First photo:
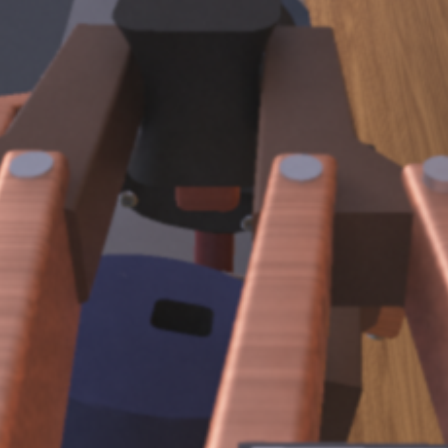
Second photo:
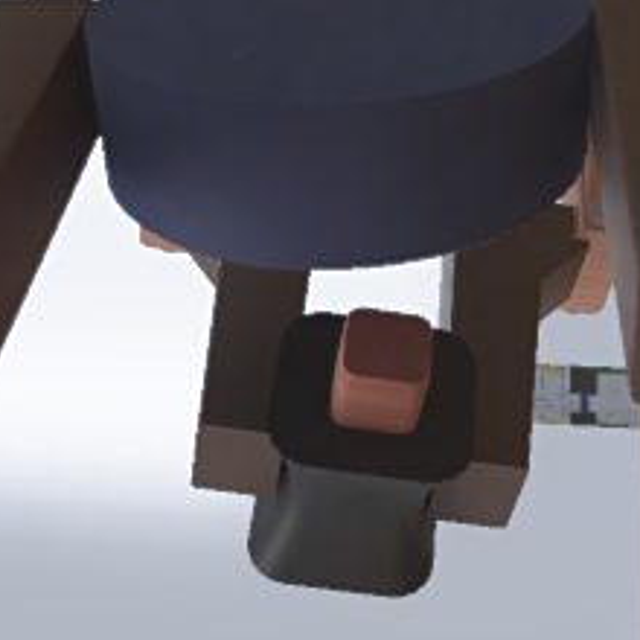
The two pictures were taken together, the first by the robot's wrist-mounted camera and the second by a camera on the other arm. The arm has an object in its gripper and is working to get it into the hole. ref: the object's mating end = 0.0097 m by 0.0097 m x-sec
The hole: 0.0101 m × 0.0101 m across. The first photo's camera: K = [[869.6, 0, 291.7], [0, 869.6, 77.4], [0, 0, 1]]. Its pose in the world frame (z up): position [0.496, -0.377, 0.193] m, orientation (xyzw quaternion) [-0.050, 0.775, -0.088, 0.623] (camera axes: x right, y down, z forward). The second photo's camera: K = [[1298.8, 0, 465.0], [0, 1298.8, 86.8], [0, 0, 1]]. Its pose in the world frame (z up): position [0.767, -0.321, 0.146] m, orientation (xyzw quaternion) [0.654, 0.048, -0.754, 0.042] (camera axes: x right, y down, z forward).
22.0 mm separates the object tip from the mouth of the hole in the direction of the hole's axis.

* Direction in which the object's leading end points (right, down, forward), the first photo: [-0.01, 0.87, 0.50]
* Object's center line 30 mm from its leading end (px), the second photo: (350, 494)
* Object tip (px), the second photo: (388, 344)
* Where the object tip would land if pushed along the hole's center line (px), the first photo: (183, 315)
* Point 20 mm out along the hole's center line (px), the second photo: (387, 325)
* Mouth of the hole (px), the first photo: (182, 317)
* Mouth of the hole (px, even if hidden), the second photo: (379, 159)
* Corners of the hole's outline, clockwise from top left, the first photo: (156, 296), (214, 308), (210, 339), (148, 327)
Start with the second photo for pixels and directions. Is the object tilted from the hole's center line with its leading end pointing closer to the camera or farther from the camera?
Closer
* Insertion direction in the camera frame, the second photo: [-0.01, -0.91, -0.41]
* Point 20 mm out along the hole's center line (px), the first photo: (206, 205)
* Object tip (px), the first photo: (209, 192)
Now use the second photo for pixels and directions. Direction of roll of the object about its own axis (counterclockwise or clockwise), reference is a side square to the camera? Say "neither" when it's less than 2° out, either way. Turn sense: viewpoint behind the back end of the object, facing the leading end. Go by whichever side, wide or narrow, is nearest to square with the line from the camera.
Clockwise
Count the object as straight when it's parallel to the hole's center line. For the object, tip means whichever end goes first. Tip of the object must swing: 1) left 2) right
1
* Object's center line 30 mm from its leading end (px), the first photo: (201, 23)
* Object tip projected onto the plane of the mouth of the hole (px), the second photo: (379, 162)
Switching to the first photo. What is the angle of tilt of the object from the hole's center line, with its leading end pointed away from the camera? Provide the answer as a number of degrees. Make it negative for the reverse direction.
17.0
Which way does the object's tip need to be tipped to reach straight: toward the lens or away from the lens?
Toward the lens, by 17.0°.
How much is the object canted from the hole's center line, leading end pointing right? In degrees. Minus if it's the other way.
11.8
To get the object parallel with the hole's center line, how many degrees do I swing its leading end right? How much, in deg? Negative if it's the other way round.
-11.8
